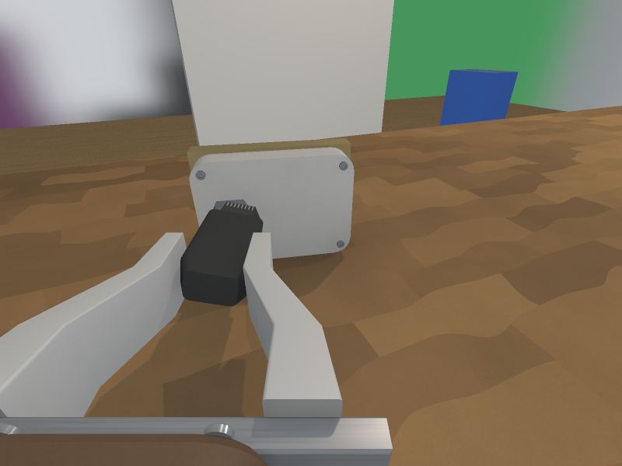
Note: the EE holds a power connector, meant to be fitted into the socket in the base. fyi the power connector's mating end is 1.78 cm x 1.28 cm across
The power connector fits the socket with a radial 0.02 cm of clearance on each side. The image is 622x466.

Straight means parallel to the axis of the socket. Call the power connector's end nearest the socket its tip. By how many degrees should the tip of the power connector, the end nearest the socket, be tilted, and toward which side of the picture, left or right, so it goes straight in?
9° to the left
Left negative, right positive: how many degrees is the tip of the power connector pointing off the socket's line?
9°
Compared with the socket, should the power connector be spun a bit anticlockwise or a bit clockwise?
anticlockwise
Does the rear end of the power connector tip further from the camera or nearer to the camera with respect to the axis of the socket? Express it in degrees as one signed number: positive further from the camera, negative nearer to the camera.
+3
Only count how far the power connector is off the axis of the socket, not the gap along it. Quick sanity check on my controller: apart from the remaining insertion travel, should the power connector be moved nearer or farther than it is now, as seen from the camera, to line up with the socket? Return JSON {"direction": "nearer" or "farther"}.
{"direction": "farther"}
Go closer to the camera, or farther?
Farther.
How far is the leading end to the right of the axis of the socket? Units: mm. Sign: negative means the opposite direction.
+3.9
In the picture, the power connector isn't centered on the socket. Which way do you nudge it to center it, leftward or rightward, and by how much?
Leftward, 3.9 mm
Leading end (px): [240, 216]
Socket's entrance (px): [231, 212]
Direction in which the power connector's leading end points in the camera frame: [0.00, -0.52, 0.86]
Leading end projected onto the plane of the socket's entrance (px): [240, 205]
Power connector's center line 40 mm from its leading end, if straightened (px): [235, 269]
